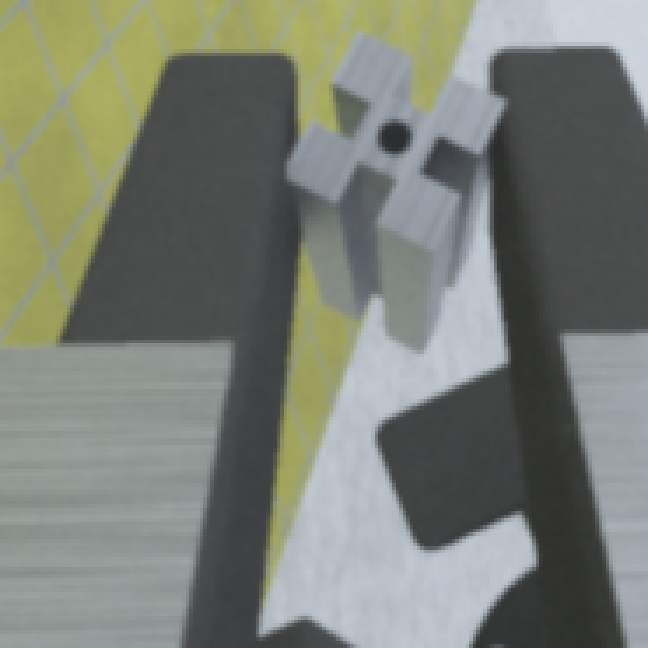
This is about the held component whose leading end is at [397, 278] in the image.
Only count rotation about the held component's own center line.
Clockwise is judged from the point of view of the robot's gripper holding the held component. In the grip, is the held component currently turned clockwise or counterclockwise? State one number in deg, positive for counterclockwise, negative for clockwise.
-27.5
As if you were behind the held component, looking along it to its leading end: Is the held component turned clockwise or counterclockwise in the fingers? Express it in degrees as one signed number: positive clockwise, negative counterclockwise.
27.5
